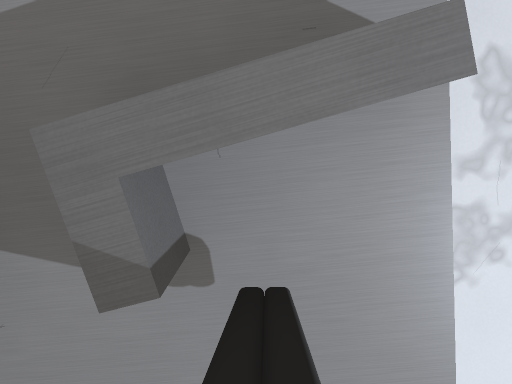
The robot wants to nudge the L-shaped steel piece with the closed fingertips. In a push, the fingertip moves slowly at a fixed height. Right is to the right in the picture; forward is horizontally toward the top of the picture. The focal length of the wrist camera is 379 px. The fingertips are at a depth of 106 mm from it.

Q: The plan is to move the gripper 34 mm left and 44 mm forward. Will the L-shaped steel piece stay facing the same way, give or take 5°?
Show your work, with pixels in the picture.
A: The push goes from (264, 308) to (135, 152).
In the picture, it goes mostly up.
The center of mass is at (220, 136).
The push's line passes left of the center of mass.
Pushing up, left of the center of mass, turns it clockwise.
Answer: No.

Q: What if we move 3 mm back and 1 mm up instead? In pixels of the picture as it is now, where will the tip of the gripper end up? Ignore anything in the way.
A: (264, 318)
